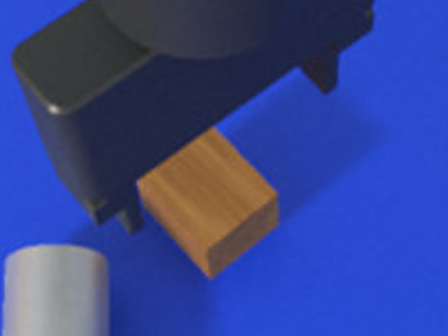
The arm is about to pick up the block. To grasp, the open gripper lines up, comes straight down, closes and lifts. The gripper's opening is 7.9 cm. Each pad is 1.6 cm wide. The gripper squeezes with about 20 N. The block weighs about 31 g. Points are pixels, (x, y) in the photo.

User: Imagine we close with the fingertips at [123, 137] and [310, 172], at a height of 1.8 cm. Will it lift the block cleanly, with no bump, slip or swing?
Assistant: No
